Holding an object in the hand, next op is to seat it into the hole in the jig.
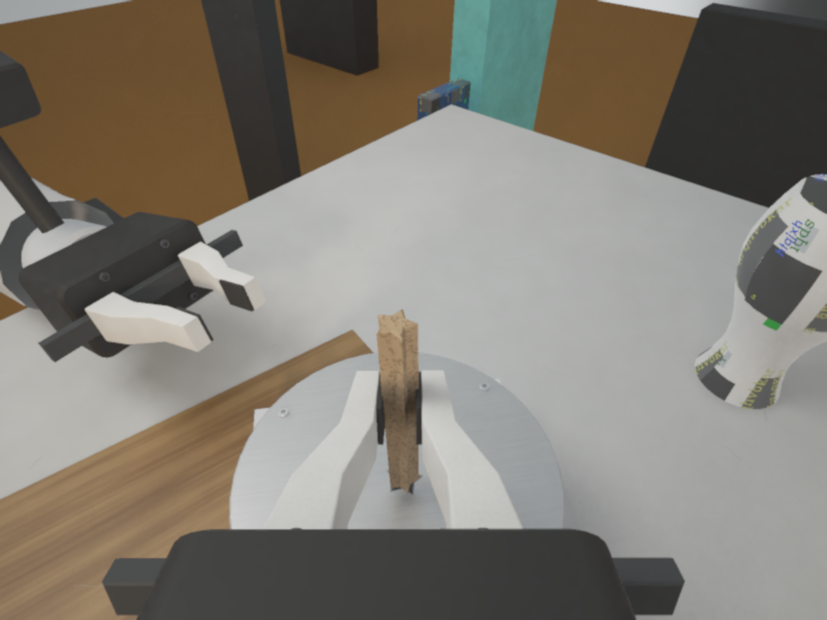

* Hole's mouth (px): (404, 478)
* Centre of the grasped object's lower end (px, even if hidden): (403, 480)
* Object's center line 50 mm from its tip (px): (399, 404)
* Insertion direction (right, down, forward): [-0.01, 0.73, 0.69]
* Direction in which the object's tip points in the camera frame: [0.01, 0.71, 0.71]
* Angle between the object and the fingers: 72 deg
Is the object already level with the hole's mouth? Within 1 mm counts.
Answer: No
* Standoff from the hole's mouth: 7 mm
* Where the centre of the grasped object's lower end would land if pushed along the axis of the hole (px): (403, 488)
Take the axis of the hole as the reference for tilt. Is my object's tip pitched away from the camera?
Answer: Yes.
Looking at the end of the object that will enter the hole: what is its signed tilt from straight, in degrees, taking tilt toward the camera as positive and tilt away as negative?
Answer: -2°
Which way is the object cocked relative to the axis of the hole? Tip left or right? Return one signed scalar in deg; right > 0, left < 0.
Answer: 1
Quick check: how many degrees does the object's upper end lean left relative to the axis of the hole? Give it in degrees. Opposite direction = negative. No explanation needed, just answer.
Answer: 1
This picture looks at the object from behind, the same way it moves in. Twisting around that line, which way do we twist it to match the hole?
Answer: Counterclockwise.
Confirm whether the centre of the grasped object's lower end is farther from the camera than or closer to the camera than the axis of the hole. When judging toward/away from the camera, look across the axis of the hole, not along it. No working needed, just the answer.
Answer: Closer
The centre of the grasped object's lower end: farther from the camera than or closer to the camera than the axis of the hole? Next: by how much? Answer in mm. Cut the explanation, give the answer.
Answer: Closer, 4 mm
